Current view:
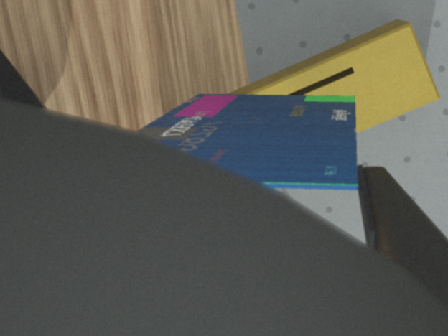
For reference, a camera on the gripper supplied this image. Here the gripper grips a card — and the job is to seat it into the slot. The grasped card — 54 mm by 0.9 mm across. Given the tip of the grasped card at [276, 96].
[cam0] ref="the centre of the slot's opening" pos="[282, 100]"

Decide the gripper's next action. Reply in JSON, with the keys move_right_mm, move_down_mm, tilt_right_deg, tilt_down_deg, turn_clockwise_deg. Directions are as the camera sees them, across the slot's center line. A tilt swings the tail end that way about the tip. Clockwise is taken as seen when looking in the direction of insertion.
{"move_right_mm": 1.0, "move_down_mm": 3.3, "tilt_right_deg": 1, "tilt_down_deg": -1, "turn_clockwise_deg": -24}
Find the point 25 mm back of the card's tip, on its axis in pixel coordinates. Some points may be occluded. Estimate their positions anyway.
[263, 111]
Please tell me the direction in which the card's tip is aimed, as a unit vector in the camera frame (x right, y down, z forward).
[0.06, -0.22, 0.97]
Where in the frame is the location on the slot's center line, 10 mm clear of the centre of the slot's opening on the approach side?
[279, 105]
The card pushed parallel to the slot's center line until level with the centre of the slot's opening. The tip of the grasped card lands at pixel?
[279, 91]
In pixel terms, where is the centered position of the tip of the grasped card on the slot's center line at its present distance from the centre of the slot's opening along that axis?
[279, 105]
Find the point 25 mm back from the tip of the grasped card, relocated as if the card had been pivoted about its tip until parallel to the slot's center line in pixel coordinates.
[265, 110]
